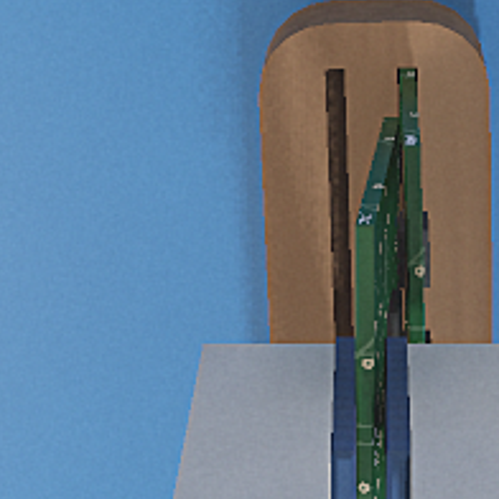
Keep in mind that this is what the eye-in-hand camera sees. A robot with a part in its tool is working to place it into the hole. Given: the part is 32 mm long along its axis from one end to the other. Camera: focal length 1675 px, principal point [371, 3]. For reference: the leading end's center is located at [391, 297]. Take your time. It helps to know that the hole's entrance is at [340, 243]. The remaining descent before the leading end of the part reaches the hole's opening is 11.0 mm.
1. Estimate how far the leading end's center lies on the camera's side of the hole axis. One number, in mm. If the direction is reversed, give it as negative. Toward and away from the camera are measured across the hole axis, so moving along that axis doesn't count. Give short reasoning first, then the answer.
Leading end at [391, 297], hole at [340, 243]
Gap along the axis ≈ 11.0 mm
Pushed straight in, it lands at [390, 257]
Its miss has a component of 13.4 px away from the camera
Scale that way ≈ 8.33 px/mm
Offset = 13.4 / 8.33 = 1.6 mm
=> -1.6
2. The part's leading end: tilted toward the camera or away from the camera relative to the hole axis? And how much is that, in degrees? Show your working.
If it were straight, the part would be seen about 24° from end-on
It's seen about 23° from end-on
Its tail end leans 24 - 23 = 1° toward the camera, so its leading end points away from the camera
=> Away, 1°
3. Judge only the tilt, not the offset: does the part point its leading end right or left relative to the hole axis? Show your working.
Leading end at [391, 297]
30 mm back along its center line: [366, 431]
If it were straight, that would be at [394, 437]
The difference has a component of 28.3 px left
At about 11.28 px/mm, that's 28.3 / 11.28 = 2.5 mm
Its tail end leans asin(2.5 / 30) = 5° that way, so its leading end points right
=> Right
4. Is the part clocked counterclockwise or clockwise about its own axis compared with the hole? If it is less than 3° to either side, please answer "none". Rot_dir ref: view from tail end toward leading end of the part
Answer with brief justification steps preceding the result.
Across its leading end, its midline runs from [383, 297] to [398, 298]
Matched to the hole, that would run from [383, 297] to [398, 297]
So it's rolled about 2° clockwise
=> none
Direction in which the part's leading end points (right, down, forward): [0.09, -0.23, 0.97]
